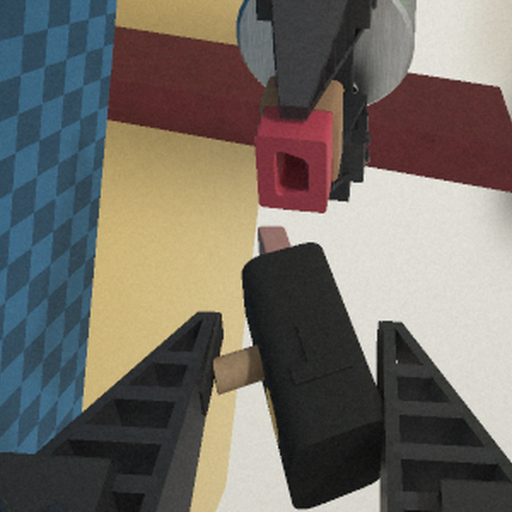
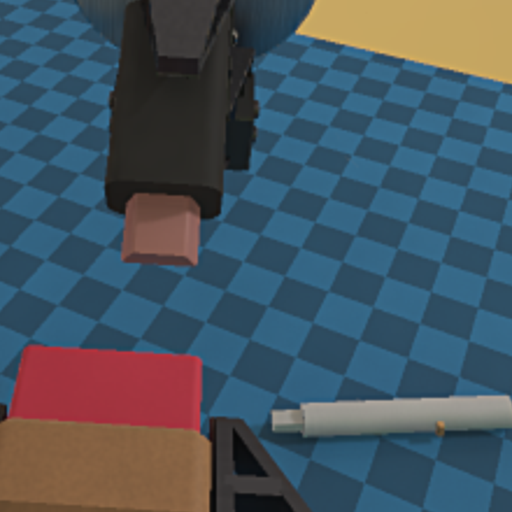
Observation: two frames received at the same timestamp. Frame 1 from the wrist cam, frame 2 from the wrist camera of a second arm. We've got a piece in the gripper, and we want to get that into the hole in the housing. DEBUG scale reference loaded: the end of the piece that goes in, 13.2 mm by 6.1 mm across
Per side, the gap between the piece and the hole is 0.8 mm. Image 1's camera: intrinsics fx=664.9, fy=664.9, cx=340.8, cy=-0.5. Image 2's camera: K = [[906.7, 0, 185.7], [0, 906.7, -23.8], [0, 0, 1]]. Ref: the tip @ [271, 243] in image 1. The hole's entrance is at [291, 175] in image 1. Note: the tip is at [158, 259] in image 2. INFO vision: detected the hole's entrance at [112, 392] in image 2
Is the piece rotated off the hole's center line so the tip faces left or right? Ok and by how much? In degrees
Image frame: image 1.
25° left
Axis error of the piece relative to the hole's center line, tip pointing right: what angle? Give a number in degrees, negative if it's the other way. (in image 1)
-25
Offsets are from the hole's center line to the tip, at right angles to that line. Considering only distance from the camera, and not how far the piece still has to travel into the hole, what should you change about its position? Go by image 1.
Move it farther from the camera
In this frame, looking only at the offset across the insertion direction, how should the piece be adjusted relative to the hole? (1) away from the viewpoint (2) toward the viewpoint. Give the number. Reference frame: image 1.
1
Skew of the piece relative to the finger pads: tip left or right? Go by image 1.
Left
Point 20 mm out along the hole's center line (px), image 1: [276, 238]
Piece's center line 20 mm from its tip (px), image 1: [296, 322]
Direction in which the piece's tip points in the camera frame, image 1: [-0.33, -0.48, 0.81]
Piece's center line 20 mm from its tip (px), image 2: [167, 150]
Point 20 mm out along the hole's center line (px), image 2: [126, 284]
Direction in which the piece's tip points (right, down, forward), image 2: [-0.06, 0.82, -0.56]
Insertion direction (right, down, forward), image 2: [-0.04, 0.49, -0.87]
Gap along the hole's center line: 25.4 mm
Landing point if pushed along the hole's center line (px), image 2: [146, 392]
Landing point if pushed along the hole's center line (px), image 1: [292, 161]
